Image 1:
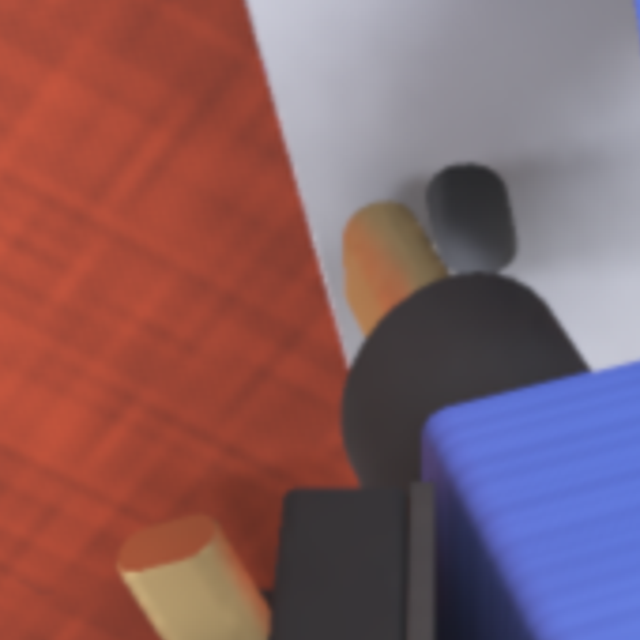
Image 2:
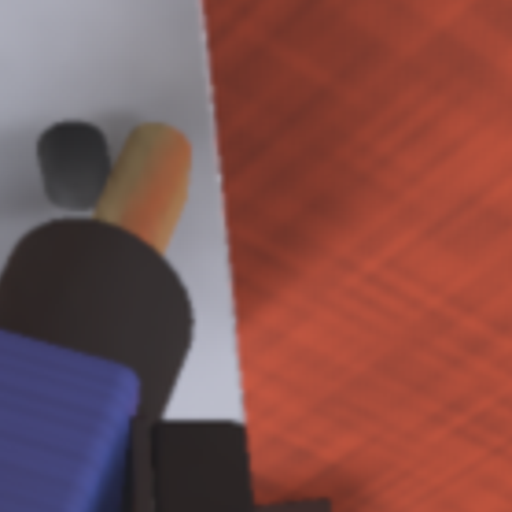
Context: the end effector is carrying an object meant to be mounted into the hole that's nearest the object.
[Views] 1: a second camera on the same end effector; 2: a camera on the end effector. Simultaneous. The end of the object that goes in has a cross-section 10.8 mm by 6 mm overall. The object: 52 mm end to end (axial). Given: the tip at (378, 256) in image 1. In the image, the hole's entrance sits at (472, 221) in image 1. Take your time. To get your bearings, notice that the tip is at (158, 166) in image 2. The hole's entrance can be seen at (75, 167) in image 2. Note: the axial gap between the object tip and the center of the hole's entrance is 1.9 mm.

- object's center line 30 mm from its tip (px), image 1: (525, 521)
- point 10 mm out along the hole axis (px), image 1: (473, 304)
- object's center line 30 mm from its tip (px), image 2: (46, 426)
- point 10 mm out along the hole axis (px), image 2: (78, 250)
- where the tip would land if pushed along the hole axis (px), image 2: (157, 151)
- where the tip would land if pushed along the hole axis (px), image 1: (379, 241)
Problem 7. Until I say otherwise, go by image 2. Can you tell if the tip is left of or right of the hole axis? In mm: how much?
right, 7 mm
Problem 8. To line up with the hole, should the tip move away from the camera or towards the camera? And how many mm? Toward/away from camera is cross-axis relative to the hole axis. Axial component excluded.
away, 1 mm
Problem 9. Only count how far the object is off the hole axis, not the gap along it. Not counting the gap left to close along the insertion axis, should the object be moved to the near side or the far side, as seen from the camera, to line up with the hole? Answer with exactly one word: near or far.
far
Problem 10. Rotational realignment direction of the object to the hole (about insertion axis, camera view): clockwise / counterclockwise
counterclockwise
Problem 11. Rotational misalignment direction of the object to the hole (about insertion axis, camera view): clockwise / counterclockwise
clockwise
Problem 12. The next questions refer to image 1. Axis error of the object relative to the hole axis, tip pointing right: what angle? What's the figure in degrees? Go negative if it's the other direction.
-20
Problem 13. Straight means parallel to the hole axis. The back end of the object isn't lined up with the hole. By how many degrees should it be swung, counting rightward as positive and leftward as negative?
-20°
